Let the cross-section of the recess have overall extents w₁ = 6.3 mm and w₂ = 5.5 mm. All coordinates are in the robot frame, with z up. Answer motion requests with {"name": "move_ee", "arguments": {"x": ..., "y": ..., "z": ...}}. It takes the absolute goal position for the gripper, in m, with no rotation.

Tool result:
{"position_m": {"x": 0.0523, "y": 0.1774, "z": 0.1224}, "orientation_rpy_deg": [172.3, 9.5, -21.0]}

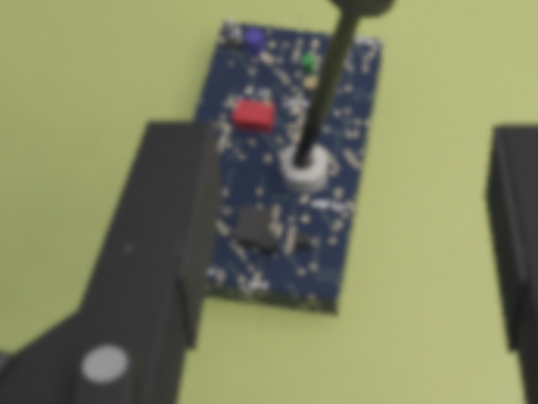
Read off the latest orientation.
[172.3, 9.5, -21.0]

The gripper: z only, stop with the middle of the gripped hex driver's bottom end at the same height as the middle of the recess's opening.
{"name": "move_ee", "arguments": {"x": 0.0523, "y": 0.1774, "z": 0.1217}}
